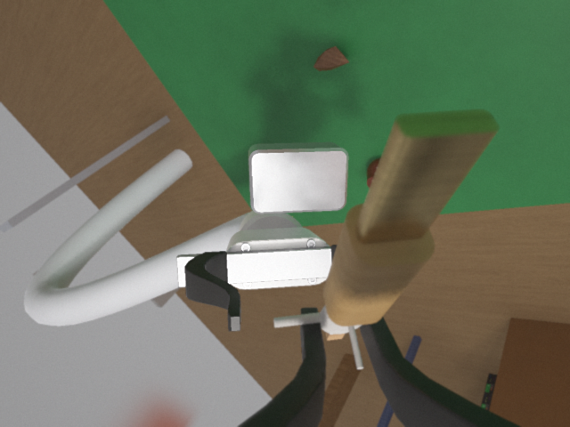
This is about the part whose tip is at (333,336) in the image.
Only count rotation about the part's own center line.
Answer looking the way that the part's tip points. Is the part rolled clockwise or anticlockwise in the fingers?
anticlockwise
